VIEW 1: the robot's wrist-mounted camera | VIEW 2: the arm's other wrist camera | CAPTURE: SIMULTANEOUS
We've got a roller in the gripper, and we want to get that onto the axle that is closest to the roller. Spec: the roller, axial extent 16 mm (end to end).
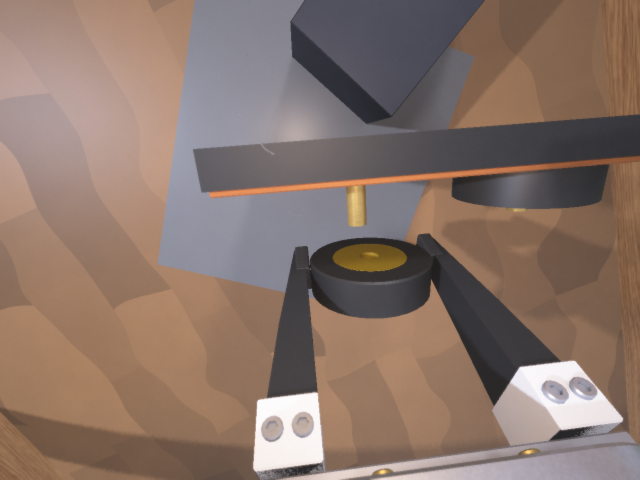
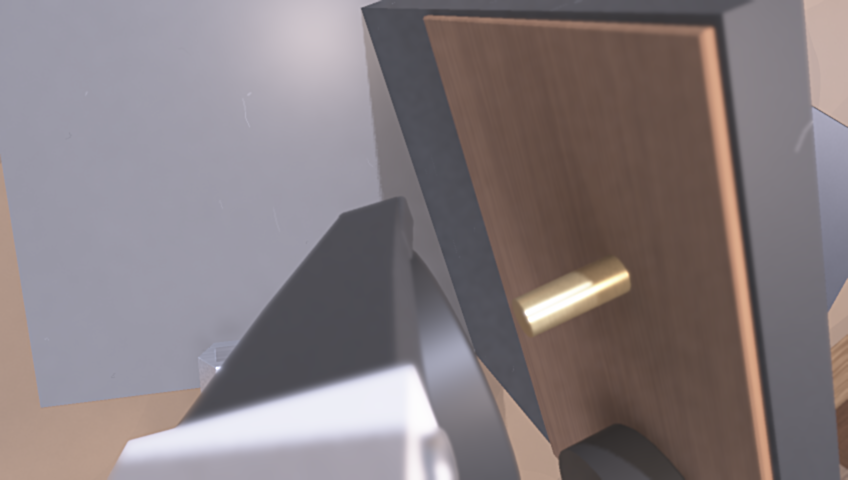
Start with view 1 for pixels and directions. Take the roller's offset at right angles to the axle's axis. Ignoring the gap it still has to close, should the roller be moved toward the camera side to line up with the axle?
Yes
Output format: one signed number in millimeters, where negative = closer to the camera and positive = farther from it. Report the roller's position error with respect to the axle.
1.6
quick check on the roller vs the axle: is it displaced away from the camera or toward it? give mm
away from the camera, 1.6 mm
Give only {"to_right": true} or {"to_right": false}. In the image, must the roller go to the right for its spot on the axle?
{"to_right": false}
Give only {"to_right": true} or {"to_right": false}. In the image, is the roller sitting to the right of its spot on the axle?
{"to_right": true}
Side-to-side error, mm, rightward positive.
5.0 mm
